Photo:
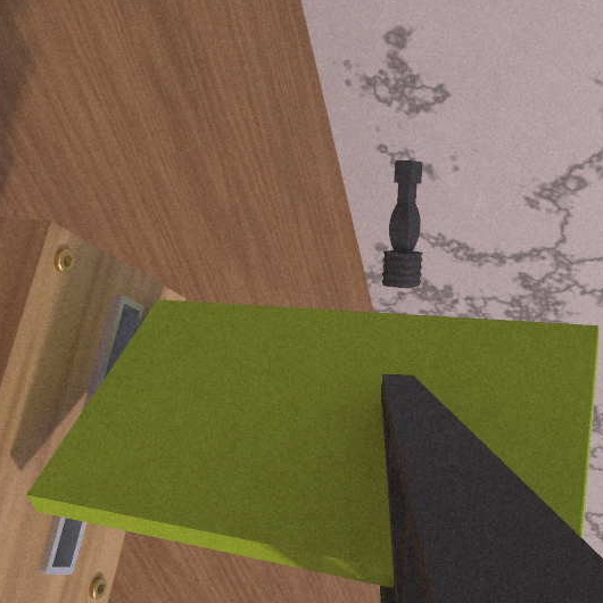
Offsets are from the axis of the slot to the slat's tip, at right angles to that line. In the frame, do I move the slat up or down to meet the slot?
down
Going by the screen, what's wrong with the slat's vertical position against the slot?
It's high
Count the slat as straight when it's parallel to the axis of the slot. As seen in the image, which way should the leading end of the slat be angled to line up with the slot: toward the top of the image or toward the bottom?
top
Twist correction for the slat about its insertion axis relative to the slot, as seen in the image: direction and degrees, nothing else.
counterclockwise 33°
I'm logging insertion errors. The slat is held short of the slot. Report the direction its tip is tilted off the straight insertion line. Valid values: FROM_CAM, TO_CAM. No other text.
TO_CAM
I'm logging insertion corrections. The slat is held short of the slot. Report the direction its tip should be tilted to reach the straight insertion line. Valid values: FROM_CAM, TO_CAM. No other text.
FROM_CAM
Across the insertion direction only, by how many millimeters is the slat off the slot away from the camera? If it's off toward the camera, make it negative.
-4 mm
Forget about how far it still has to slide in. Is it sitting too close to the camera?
Yes
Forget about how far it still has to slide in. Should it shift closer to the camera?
No
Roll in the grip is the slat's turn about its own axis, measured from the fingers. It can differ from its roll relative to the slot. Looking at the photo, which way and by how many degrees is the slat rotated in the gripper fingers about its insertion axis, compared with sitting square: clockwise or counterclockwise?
counterclockwise, 24°
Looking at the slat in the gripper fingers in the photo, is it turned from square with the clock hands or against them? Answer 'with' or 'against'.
against
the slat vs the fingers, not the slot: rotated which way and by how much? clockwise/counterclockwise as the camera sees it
counterclockwise, 24°
